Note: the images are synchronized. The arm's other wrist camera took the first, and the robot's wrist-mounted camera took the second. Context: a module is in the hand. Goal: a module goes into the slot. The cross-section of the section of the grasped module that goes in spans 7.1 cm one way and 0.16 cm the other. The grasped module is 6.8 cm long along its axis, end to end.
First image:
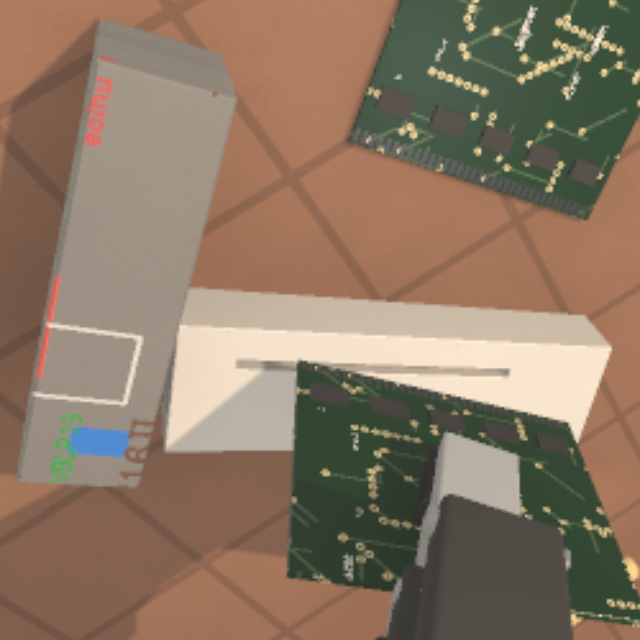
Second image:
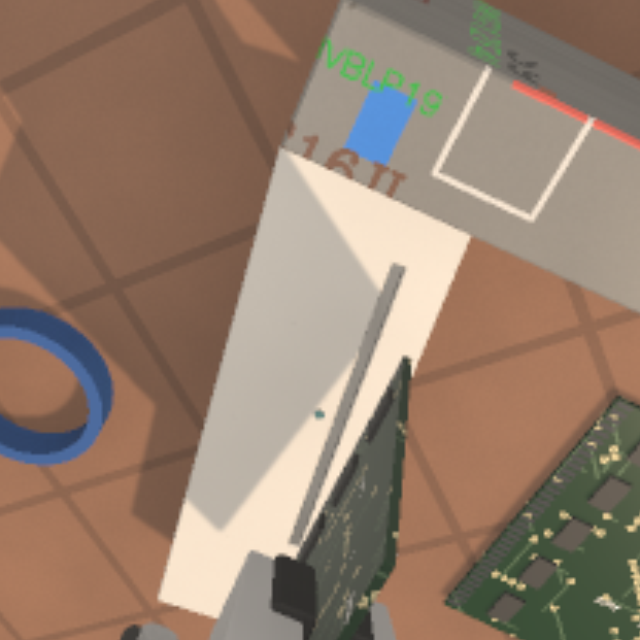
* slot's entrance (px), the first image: (383, 369)
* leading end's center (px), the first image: (440, 395)
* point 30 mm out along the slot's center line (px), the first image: (413, 439)
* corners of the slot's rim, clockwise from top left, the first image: (239, 360), (508, 370), (505, 377), (238, 369)
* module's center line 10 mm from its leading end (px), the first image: (445, 418)
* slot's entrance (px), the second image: (340, 420)
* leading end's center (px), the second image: (325, 509)
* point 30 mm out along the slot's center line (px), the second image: (317, 518)
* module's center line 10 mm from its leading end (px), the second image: (319, 536)
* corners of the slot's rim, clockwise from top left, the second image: (390, 266), (404, 271), (299, 545), (288, 541)
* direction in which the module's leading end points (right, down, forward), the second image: [0.12, -0.46, 0.88]
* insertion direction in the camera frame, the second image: [0.16, -0.60, 0.78]
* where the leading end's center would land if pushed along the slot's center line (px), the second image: (335, 464)
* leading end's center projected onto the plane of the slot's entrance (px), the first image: (424, 363)

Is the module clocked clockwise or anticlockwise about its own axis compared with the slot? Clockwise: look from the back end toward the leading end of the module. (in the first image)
clockwise

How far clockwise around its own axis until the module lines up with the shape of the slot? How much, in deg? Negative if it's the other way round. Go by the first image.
-7

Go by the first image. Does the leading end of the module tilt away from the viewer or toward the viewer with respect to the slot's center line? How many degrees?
away, 5°

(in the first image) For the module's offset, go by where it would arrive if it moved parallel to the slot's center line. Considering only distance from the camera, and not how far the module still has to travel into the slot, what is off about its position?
It is too far from the camera

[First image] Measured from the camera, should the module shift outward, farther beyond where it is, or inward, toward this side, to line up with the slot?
Inward
